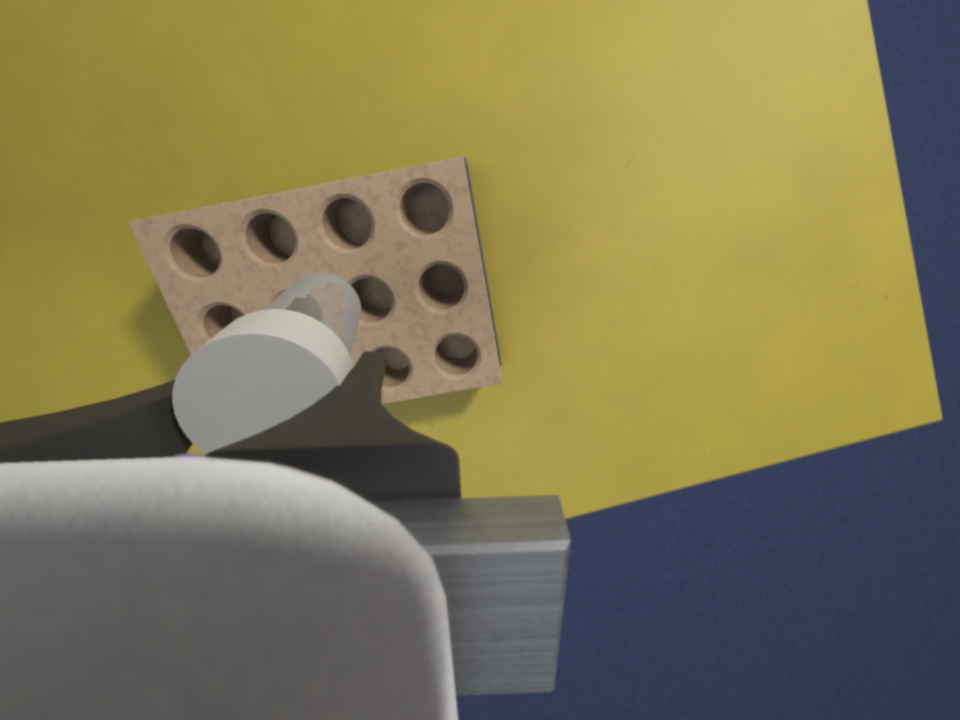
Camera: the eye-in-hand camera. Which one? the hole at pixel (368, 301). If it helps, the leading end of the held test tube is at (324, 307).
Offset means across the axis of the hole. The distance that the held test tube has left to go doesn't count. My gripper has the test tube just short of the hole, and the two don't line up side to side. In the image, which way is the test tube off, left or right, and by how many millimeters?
Right, 6.2 mm
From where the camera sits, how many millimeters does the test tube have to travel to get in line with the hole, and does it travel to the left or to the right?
6.2 mm, to the left
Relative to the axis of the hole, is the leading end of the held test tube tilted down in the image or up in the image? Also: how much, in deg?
1° up
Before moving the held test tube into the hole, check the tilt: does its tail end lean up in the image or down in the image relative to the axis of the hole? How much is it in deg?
1° down
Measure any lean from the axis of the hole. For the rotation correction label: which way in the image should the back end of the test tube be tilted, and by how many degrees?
Left, 9°
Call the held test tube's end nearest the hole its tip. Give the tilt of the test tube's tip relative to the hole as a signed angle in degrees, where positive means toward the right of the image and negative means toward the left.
-9°
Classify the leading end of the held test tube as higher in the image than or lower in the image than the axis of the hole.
Higher
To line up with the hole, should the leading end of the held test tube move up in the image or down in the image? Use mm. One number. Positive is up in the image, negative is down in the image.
-17.1
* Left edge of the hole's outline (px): (345, 301)
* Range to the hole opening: 21.8 cm
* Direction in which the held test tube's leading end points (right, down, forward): [-0.18, -0.38, 0.90]
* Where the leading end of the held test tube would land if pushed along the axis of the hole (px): (377, 267)
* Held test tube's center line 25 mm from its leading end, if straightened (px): (292, 331)
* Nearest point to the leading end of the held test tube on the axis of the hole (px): (312, 358)
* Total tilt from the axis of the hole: 9°
